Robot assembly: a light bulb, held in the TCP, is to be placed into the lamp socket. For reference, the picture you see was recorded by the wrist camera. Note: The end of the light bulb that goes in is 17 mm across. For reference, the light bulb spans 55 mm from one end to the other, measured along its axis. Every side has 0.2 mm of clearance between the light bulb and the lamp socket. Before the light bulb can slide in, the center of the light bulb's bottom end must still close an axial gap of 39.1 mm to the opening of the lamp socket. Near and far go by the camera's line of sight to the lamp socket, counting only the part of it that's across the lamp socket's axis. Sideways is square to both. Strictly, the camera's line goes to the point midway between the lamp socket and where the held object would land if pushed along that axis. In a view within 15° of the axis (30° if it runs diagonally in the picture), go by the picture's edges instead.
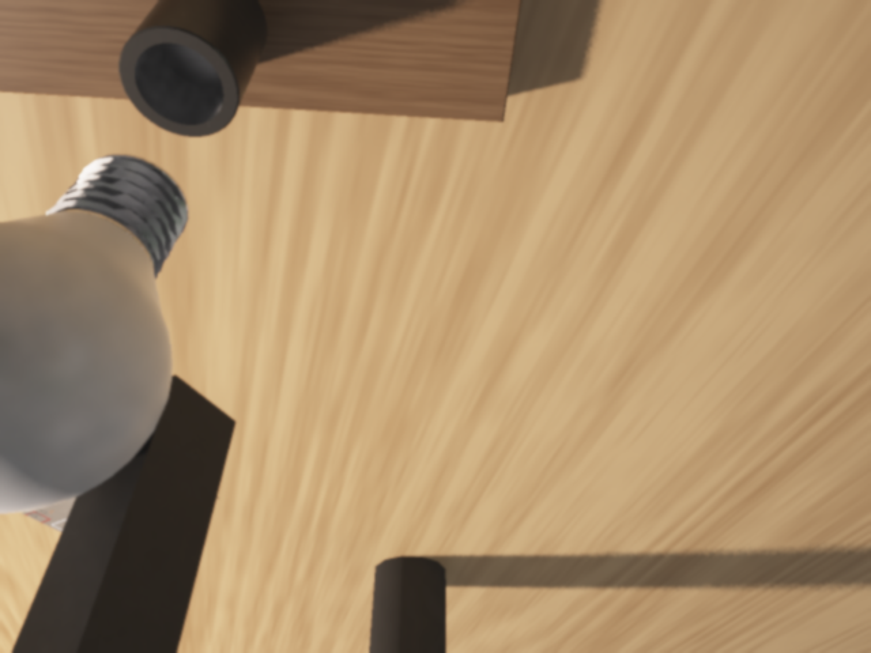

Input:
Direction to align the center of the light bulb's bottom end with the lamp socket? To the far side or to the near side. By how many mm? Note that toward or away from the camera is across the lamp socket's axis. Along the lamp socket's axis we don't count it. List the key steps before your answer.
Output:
Leading end at (138, 198), lamp socket at (179, 85)
Gap along the axis ≈ 39.1 mm
Pushed straight in, it lands at (199, 84)
Its miss has a component of 11.3 px to the near side
Scale that way ≈ 4.22 px/mm
Offset = 11.3 / 4.22 = 2.7 mm
Final answer: far side, 2.7 mm
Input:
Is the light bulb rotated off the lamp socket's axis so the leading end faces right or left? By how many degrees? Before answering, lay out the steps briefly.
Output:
Leading end at (138, 198)
30 mm back along its center line: (49, 323)
If it were straight, that would be at (66, 333)
The difference has a component of 19.5 px left
At about 8.7 px/mm, that's 19.5 / 8.7 = 2.2 mm
Its tail end leans asin(2.2 / 30) = 4° that way, so its leading end points right
Final answer: right, 4°
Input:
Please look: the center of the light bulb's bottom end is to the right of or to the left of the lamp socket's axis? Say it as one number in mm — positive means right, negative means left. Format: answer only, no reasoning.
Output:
3.0
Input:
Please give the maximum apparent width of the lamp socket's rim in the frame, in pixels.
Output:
97 px
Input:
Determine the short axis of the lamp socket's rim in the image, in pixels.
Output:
73 px
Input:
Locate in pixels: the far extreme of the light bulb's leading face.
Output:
(121, 228)
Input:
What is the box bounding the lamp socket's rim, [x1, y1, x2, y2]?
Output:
[134, 43, 223, 125]
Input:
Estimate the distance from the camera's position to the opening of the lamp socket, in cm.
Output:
15.2 cm
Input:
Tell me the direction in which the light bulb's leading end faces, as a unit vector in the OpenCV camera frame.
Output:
[0.05, -0.68, 0.73]
